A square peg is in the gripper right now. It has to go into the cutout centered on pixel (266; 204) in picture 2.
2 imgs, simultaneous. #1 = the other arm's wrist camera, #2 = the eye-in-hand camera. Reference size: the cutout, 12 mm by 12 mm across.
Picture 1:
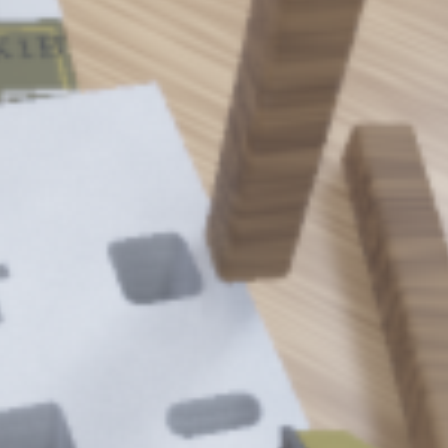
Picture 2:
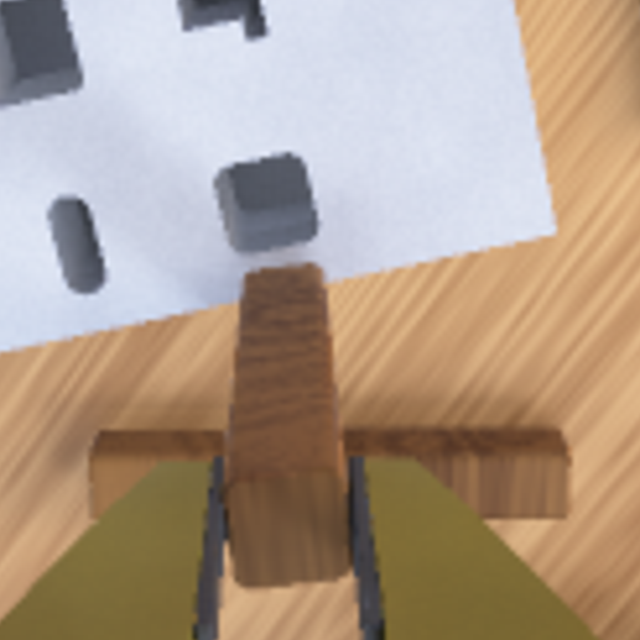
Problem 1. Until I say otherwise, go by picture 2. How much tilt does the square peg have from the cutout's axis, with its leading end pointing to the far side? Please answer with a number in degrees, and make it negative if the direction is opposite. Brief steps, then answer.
If it were straight, the square peg would be seen about 18° from end-on
It's seen about 16° from end-on
Its rear end leans 18 - 16 = 2° to the near side, so its leading end points to the far side
So: 2
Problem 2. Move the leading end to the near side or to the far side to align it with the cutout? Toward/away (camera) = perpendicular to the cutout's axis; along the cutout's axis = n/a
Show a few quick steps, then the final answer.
Picture 2: leading end at [286, 305], cutout at [266, 204]
Picture 1: leading end at [246, 253], cutout at [155, 267]
Let g be the gap along the axis, d the offset away from picture 2's camera, and s the offset to the right in picture 2
s ≈ 3.6 mm
In picture 2 it looks 12.6 mm out along the axis: 0.26 g + 0.97 d - 0.03 s = 12.6
In picture 1 it looks 5.0 mm out along the axis: 0.63 g + 0.15 d + 0.76 s = 5.0
Solving: g = 0.5 mm, d = 13.0 mm
So: near side
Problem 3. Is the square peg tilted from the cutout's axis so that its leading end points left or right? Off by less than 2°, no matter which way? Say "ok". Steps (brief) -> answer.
Leading end at [286, 305]
50 mm back along its center line: [287, 449]
If it were straight, that would be at [278, 466]
The difference has a component of 8.1 px right
At about 10.12 px/mm, that's 8.1 / 10.12 = 0.8 mm
Its rear end leans asin(0.8 / 50) = 1° that way, so its leading end points left
So: ok
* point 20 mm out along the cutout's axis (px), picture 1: [177, 174]
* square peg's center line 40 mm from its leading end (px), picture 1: [295, 46]
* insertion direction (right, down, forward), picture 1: [-0.05, 0.64, 0.77]
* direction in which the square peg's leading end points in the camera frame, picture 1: [-0.02, 0.66, 0.75]
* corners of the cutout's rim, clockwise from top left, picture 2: [209, 169], [302, 149], [322, 239], [231, 258]
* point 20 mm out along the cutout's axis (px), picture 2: [261, 249]
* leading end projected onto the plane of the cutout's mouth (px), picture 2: [286, 304]
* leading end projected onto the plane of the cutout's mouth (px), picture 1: [245, 255]
